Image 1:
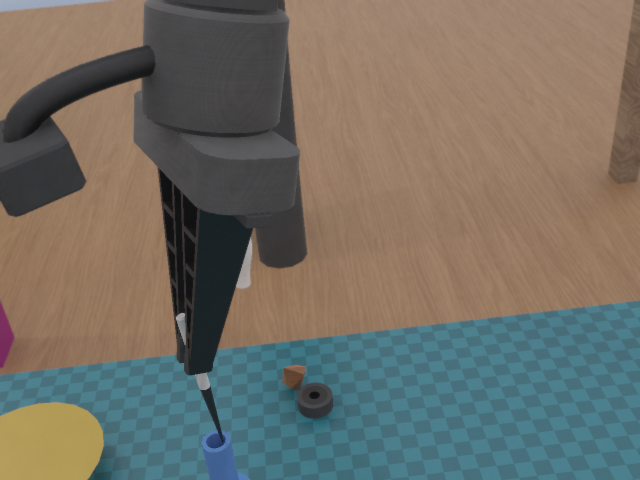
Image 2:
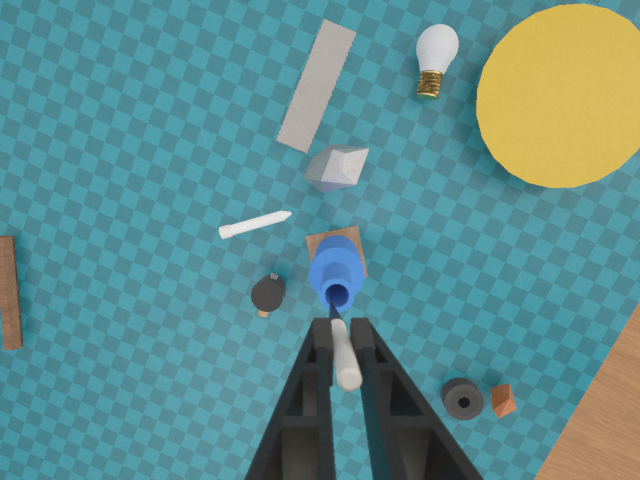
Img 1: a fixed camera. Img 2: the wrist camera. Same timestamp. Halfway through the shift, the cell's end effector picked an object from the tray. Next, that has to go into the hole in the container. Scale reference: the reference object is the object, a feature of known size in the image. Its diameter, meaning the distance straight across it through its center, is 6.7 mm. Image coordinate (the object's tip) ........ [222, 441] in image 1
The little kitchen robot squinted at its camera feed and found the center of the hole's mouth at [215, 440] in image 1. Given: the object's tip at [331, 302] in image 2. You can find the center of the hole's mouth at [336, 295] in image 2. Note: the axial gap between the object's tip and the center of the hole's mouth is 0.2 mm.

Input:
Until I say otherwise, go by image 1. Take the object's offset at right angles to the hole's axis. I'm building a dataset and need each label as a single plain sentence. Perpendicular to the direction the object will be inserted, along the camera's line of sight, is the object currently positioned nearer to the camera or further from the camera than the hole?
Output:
It is positioned nearer to the camera.
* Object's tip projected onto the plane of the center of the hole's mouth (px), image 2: [331, 302]
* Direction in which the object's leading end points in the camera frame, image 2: [0.00, -0.07, 1.00]
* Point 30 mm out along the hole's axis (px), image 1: [208, 406]
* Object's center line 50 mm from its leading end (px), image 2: [337, 328]
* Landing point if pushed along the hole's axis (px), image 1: [223, 441]
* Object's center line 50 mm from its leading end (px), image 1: [203, 382]
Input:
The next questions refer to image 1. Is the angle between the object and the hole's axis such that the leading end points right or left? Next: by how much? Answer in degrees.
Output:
Right, 4.7°
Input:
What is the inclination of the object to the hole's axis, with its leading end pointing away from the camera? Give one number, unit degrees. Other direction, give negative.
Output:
-2.6
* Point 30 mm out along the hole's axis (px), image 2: [336, 313]
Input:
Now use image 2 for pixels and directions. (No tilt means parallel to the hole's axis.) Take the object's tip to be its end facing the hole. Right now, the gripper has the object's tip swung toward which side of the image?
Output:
Left
